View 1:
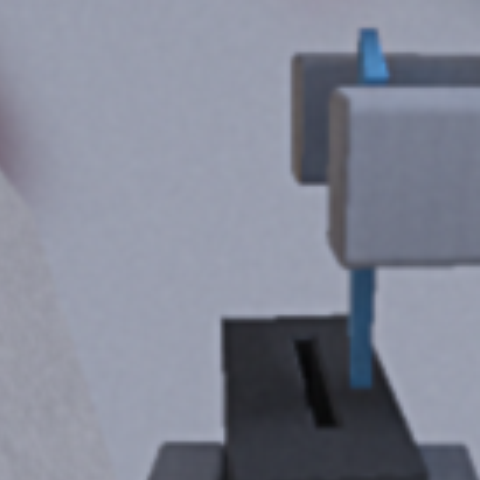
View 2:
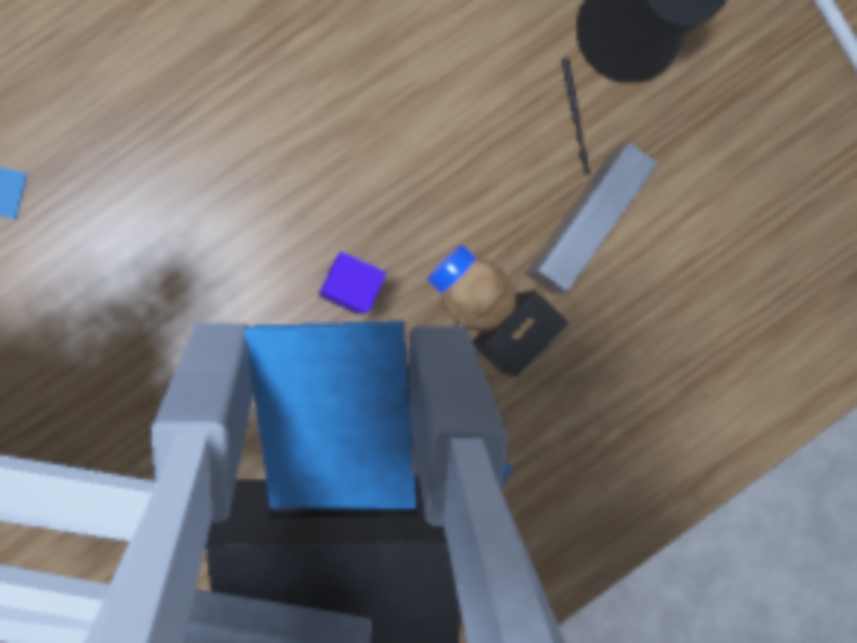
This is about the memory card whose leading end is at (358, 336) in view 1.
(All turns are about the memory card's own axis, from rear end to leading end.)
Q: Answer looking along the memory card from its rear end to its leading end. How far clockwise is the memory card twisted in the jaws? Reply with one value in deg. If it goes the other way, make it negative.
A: 8.1
